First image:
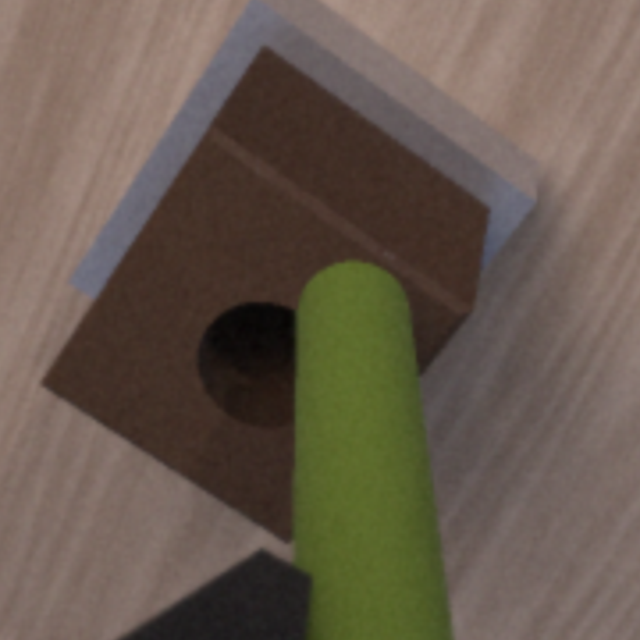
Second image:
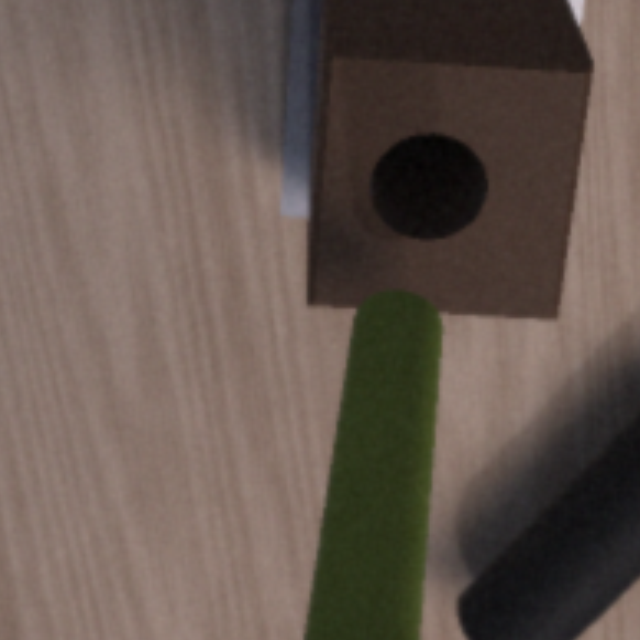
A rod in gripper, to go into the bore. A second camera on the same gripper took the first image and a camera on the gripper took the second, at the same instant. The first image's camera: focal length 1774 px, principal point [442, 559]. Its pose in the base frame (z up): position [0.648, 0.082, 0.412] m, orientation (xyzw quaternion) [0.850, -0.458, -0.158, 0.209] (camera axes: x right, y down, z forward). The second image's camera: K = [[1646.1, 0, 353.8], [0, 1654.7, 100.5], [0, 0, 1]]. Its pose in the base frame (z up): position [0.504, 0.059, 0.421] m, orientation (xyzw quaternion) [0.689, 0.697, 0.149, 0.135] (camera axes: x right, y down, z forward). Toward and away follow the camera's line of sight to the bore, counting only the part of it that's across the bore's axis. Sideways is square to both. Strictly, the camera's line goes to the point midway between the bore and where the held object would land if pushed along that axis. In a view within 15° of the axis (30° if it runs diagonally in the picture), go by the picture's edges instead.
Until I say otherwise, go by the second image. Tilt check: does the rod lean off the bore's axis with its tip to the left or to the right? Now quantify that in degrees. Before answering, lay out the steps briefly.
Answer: Tip at [398, 324]
30 mm back along its center line: [374, 531]
If it were straight, that would be at [412, 506]
The difference has a component of 41.1 px to the left
At about 11.61 px/mm, that's 41.1 / 11.61 = 3.5 mm
Its tail end leans asin(3.5 / 30) = 7° that way, so its tip points to the right
Final answer: Right, 7 deg

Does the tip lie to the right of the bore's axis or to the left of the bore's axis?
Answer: Left

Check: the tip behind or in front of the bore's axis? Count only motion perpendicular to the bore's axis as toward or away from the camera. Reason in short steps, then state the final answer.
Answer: The second image: tip at [398, 324], bore at [428, 187]
The first image: tip at [353, 313], bore at [265, 366]
Let g be the gap along the axis, d the offset away from the second image's camera, and s the offset to the right in the second image
s ≈ -4.6 mm
In the second image it looks 13.4 mm out along the axis: 0.44 g + 0.9 d + 0.03 s = 13.4
In the first image it looks -6.8 mm out along the axis: 0.44 g - 0.9 d - 0.04 s = -6.8
Solving: g = 7.4 mm, d = 11.4 mm
Final answer: Behind

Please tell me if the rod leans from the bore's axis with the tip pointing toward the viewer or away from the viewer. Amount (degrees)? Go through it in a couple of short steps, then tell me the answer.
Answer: If it were straight, the rod would be seen about 31° from end-on
It's seen about 36° from end-on
Its tail end leans 36 - 31 = 5° away from the viewer, so its tip points toward the viewer
Final answer: Toward, 5 deg
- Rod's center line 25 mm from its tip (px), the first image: [360, 439]
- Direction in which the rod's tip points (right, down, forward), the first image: [-0.06, -0.48, 0.88]
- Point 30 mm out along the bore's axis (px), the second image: [449, 340]
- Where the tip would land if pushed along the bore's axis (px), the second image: [395, 288]
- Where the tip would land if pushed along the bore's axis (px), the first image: [363, 280]

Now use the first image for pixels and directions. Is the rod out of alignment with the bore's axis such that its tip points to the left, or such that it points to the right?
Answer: Left

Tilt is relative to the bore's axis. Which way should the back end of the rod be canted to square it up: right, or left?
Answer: It should be canted left.
